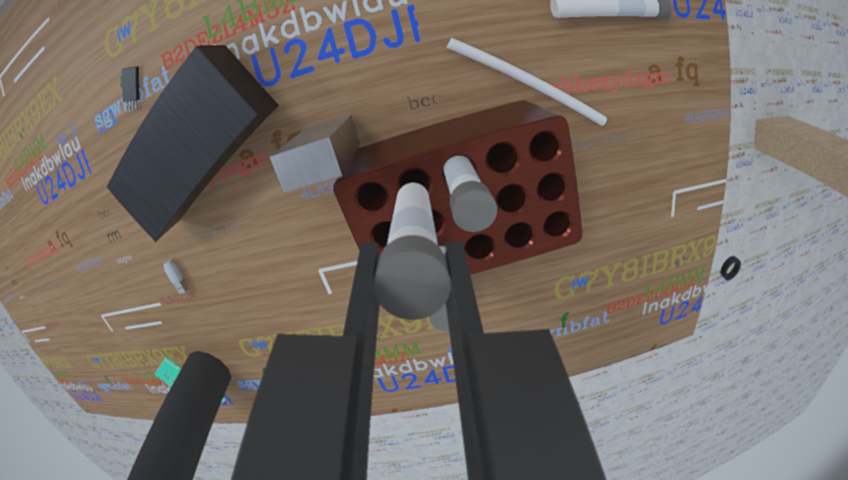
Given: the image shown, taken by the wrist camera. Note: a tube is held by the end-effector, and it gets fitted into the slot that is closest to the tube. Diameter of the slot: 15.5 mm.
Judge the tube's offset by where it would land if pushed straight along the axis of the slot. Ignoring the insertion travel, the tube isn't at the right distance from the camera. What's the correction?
Move it farther from the camera.
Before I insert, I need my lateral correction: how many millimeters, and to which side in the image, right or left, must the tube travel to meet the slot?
1 mm, right
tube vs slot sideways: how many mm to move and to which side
1 mm, right
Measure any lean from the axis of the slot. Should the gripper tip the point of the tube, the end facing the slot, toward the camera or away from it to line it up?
Toward the camera
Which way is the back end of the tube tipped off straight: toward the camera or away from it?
The back end is tipped toward the camera.
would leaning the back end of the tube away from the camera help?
yes
